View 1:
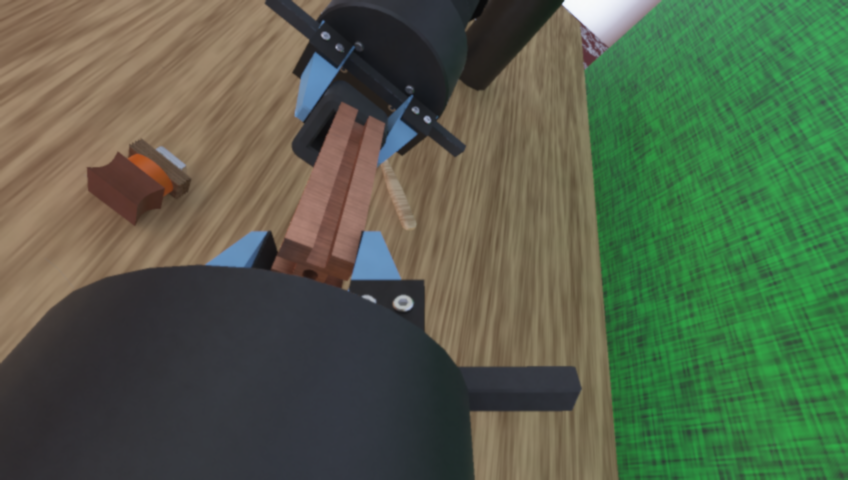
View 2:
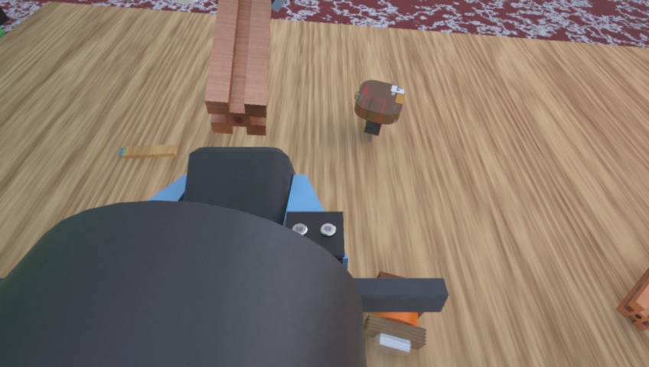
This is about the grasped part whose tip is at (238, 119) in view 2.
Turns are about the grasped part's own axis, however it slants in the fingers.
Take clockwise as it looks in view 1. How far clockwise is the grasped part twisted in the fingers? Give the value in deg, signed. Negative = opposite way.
29
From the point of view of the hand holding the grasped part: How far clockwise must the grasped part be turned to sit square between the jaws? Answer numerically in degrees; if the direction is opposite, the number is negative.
-29
